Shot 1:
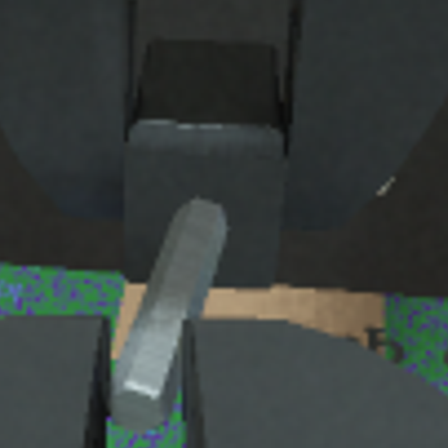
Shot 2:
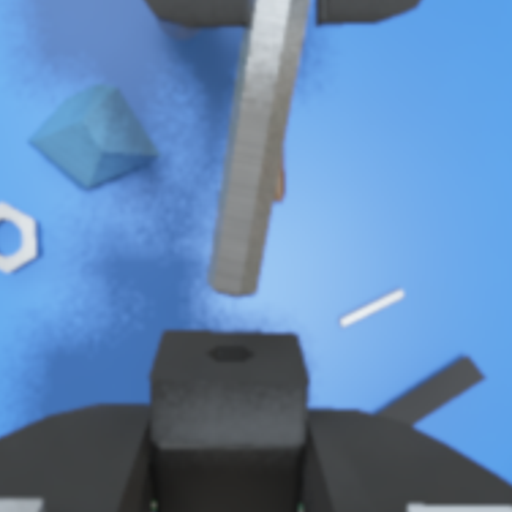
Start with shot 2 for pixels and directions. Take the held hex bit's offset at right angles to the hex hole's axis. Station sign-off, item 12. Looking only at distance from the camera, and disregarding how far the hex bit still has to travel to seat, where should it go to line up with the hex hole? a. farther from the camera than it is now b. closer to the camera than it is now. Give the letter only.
a
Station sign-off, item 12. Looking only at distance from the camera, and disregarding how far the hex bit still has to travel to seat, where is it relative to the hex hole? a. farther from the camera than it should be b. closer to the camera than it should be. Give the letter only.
b
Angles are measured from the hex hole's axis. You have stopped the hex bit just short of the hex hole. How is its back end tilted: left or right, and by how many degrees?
Right, 8°
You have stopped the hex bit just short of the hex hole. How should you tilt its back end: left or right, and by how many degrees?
Left, 8°
